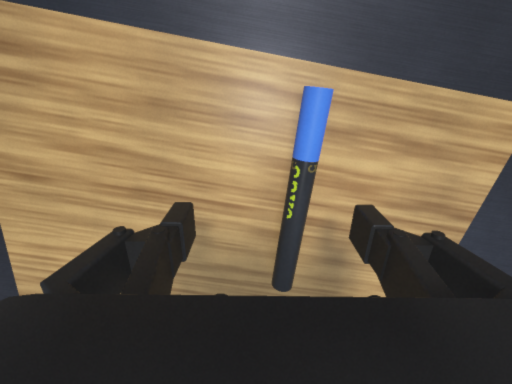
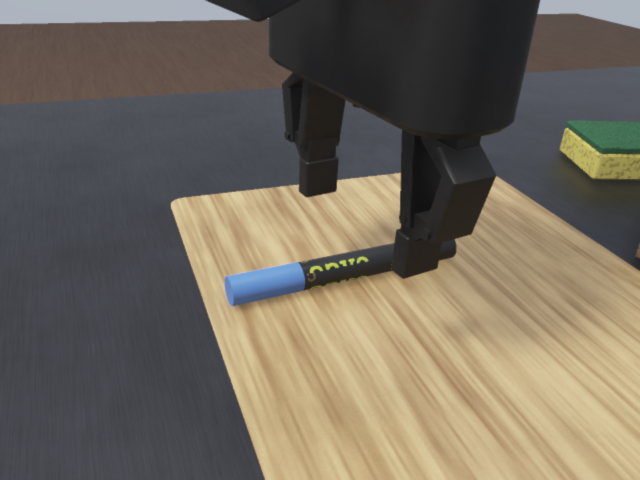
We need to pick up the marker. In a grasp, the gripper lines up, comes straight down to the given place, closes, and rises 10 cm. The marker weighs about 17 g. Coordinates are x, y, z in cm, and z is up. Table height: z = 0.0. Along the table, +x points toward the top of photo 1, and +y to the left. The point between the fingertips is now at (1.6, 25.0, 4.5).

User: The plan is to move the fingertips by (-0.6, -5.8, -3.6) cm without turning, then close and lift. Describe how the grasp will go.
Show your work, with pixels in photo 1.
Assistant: Open fingertips: (296, 200) and (419, 202)
Their height above the table: 0.9 cm
Way in: a finger hits the marker at (296, 217).
Answer: A finger hits the marker on the way in.

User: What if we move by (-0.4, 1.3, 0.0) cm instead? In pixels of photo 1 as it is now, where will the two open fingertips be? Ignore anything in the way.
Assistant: (169, 226) and (324, 228)

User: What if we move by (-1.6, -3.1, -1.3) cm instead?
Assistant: (255, 233) and (391, 234)

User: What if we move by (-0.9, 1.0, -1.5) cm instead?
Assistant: (184, 221) and (322, 223)

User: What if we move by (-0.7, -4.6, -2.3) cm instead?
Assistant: (279, 211) and (410, 213)

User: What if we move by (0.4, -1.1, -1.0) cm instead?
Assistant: (218, 203) and (365, 205)

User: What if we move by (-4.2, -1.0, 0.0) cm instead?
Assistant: (218, 283) and (357, 285)
